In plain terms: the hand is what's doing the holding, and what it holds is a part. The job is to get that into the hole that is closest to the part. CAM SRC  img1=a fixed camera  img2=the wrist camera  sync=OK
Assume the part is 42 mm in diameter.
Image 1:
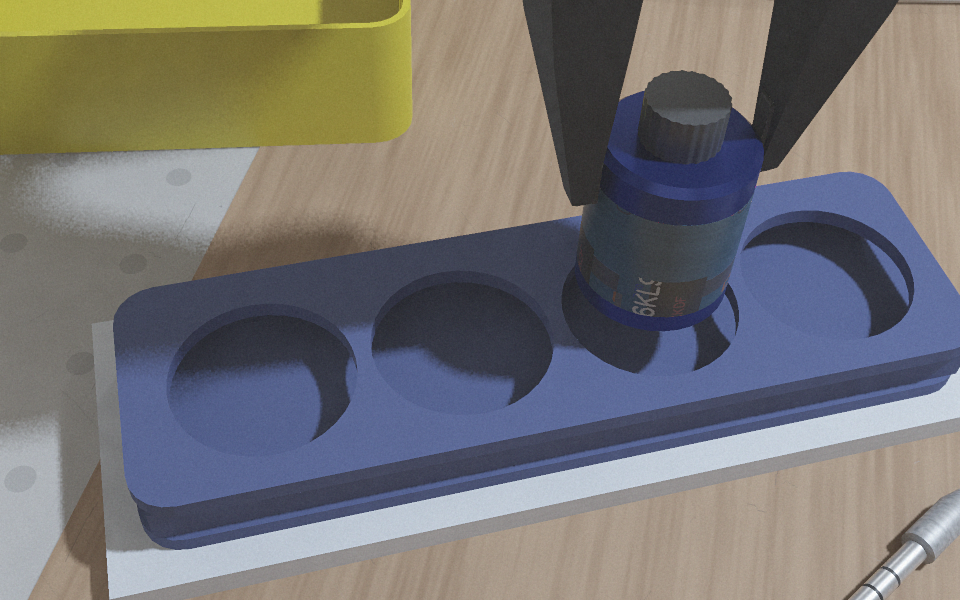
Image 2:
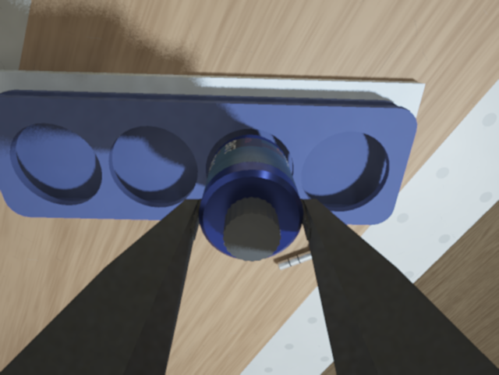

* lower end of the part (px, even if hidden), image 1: [649, 278]
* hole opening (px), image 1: [650, 304]
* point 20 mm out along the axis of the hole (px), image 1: [660, 256]
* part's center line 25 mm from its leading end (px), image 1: [663, 213]
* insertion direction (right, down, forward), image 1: [-0.03, 0.64, 0.77]
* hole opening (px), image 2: [249, 171]
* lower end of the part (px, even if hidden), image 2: [249, 171]
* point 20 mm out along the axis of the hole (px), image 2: [249, 187]
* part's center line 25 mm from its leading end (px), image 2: [250, 191]
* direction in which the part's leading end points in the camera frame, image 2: [-0.02, -0.44, 0.90]
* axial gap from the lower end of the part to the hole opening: 7 mm
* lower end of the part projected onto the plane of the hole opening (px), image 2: [249, 166]
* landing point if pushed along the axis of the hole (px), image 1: [645, 295]

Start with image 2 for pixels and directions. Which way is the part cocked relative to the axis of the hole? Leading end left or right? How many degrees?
1° left

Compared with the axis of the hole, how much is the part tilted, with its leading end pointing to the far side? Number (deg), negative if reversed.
2

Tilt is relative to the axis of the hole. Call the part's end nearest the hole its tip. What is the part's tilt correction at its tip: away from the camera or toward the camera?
The tip needs 2° toward the camera.

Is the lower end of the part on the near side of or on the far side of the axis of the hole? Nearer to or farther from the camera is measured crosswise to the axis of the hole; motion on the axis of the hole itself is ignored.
near side

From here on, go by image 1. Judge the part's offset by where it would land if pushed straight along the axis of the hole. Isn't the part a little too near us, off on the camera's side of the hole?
No
